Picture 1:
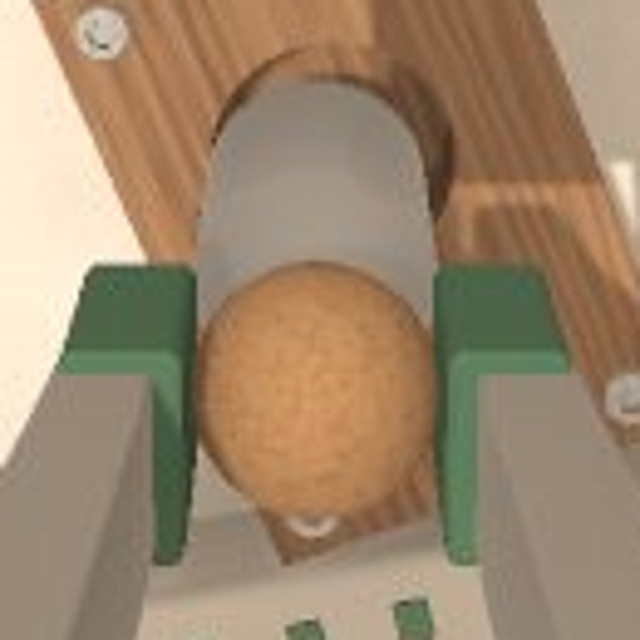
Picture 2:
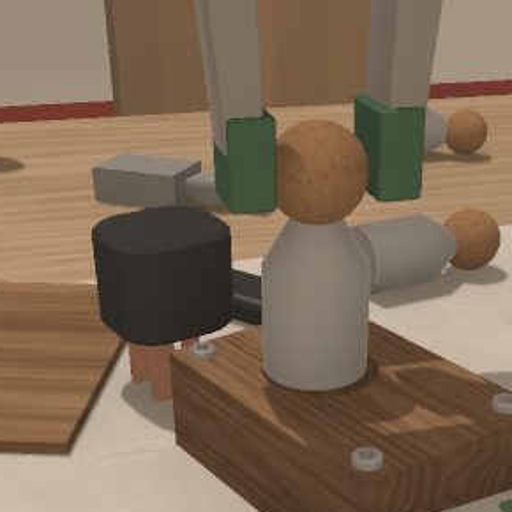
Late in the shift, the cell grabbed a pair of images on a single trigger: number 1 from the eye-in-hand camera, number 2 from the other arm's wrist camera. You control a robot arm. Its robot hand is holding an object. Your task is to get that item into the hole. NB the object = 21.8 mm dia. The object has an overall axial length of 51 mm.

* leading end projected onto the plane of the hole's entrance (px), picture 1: (315, 175)
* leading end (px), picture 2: (314, 367)
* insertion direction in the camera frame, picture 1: [0.00, -0.22, 0.98]
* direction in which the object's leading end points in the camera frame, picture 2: [0.00, 0.85, 0.53]
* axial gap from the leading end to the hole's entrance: 1 mm
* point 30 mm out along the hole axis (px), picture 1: (336, 286)
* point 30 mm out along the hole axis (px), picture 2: (322, 232)
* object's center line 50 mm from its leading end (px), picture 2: (318, 126)
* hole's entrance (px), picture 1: (333, 160)
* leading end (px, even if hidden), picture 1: (315, 181)
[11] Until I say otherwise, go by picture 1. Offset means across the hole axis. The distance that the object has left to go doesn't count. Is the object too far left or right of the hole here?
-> left
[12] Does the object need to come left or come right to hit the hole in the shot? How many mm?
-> Right, 2 mm
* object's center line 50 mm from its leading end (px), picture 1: (315, 447)
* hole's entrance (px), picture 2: (320, 368)
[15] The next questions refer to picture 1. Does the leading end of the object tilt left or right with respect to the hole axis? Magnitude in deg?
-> 0°
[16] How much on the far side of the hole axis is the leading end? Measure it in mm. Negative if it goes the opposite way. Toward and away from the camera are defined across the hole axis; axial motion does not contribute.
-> 2
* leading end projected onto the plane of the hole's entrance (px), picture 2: (314, 373)
